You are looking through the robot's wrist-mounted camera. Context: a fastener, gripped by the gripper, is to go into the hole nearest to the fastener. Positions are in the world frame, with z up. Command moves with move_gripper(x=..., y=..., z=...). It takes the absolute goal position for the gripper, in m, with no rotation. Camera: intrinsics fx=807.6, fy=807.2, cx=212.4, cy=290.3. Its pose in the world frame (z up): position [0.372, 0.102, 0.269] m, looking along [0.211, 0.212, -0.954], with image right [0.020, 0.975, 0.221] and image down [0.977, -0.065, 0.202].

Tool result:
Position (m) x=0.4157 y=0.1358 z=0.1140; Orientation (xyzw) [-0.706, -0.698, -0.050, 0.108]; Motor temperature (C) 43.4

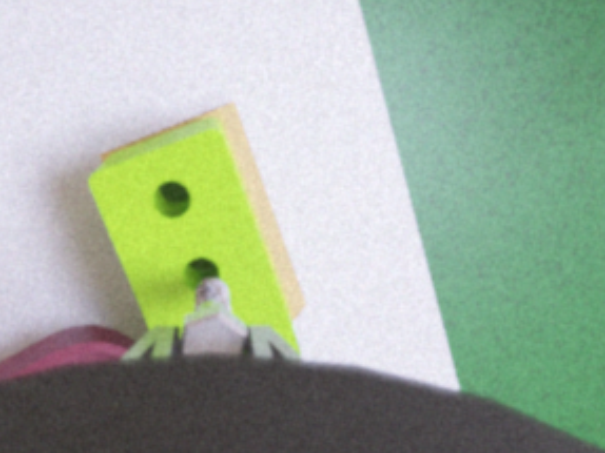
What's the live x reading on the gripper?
0.4157
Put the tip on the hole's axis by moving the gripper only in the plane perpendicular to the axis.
move_gripper(x=0.4138, y=0.1333, z=0.1136)
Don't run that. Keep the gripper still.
move_gripper(x=0.4157, y=0.1358, z=0.1140)
